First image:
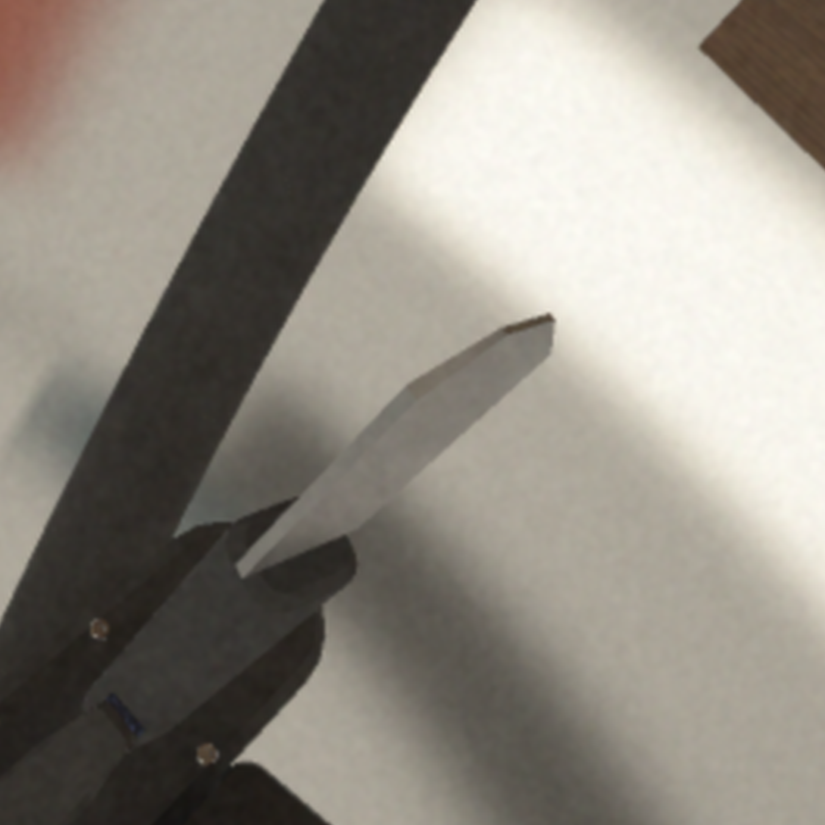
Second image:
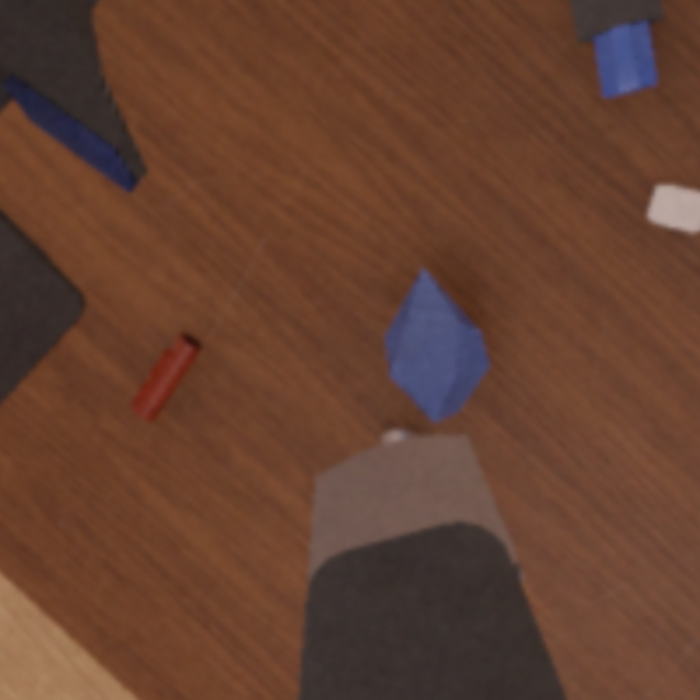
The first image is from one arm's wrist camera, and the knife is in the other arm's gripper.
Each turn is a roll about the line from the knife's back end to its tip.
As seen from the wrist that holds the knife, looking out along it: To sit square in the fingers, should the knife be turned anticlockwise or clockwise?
Clockwise

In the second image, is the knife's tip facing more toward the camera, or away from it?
Away

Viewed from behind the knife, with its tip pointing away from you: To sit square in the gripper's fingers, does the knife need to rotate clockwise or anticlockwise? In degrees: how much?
Clockwise, 16 deg
